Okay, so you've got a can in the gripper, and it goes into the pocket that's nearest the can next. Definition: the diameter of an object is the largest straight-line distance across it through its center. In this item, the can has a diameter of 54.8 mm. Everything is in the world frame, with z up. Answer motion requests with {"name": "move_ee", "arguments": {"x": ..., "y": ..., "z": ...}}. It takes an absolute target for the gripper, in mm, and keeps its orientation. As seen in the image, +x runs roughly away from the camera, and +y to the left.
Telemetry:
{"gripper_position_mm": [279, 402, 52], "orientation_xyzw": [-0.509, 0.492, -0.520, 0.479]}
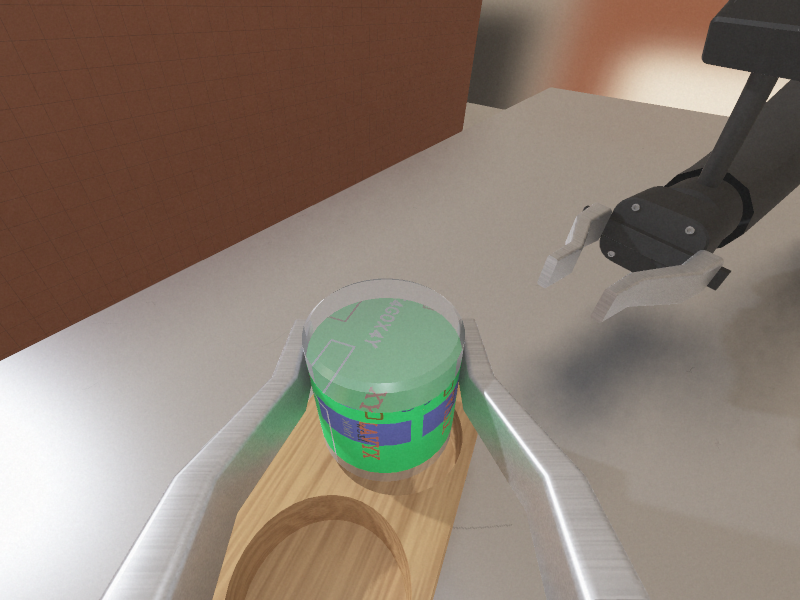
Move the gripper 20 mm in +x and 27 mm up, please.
{"name": "move_ee", "arguments": {"x": 299, "y": 402, "z": 79}}
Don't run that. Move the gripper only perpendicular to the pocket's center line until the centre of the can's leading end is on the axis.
{"name": "move_ee", "arguments": {"x": 283, "y": 398, "z": 52}}
